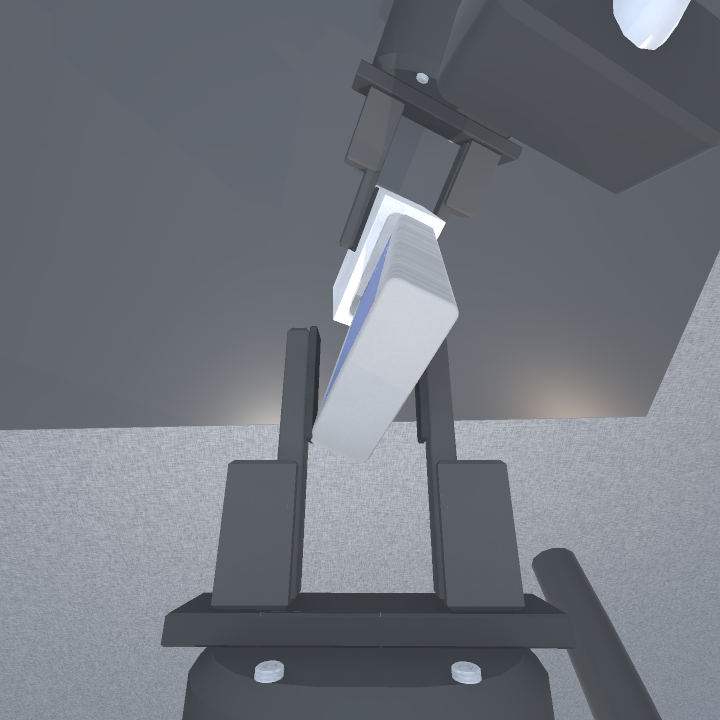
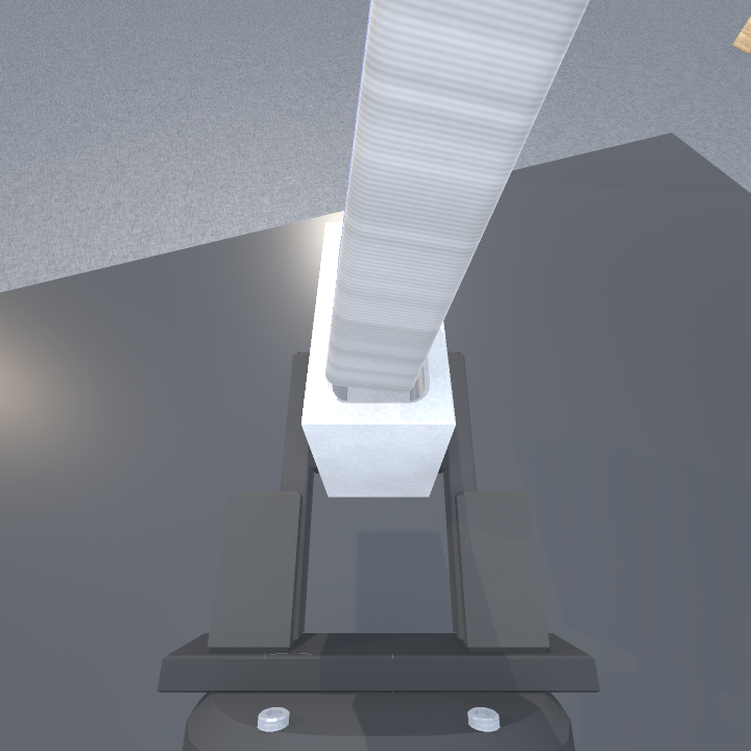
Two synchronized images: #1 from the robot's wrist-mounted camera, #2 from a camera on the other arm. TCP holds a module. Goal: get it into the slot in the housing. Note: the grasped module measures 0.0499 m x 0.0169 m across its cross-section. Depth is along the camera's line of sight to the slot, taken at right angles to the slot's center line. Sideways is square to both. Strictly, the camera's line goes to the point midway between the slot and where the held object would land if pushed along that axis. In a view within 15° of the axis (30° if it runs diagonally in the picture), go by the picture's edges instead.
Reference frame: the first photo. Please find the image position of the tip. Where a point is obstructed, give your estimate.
(393,272)
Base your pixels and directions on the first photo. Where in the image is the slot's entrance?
(386,274)
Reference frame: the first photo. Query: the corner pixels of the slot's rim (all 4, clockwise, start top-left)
(391,212), (429,229), (382,327), (347,314)
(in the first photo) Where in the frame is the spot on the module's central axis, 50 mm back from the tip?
(386,311)
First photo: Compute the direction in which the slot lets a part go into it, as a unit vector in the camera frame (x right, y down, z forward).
[-0.07, -0.49, 0.87]
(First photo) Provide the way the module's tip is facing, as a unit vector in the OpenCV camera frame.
[0.11, -0.47, 0.88]
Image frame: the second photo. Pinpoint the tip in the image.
(372,297)
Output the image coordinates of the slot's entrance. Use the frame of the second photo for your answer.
(378,303)
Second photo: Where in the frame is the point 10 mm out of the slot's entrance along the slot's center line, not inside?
(378,271)
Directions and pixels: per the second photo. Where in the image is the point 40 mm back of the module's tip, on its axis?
(420,91)
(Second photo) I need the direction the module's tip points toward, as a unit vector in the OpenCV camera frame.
[-0.18, 0.58, 0.79]
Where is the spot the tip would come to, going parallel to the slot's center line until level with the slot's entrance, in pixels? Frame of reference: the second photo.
(372,312)
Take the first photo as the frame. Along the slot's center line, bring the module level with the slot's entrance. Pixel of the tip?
(391,269)
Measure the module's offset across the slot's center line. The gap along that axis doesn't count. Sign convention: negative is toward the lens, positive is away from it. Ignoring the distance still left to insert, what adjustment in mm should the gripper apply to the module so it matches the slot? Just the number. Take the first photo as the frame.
1.0
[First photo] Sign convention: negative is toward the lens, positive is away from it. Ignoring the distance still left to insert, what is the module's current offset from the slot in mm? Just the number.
-1.0
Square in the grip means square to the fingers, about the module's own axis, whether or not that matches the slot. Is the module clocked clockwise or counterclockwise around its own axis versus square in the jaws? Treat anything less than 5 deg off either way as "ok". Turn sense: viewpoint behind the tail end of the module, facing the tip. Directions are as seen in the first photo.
clockwise
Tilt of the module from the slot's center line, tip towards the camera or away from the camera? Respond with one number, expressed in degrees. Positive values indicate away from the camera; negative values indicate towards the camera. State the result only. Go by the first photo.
+6
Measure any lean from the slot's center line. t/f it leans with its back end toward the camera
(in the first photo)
true
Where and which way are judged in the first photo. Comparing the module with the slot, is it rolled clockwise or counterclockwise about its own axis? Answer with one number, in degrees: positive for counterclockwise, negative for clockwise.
-1
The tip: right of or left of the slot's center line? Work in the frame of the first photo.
right
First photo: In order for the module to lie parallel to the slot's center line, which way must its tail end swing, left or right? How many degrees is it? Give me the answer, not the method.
right, 9 deg
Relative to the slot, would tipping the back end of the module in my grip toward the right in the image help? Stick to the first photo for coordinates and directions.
Yes
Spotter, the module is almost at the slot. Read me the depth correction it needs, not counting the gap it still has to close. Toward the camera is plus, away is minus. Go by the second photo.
-3.0 mm
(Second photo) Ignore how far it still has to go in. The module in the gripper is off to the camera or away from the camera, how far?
To the camera, 3.0 mm.
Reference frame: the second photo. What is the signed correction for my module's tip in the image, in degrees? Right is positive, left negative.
10°
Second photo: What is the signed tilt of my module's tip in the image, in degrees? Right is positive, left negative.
-10°
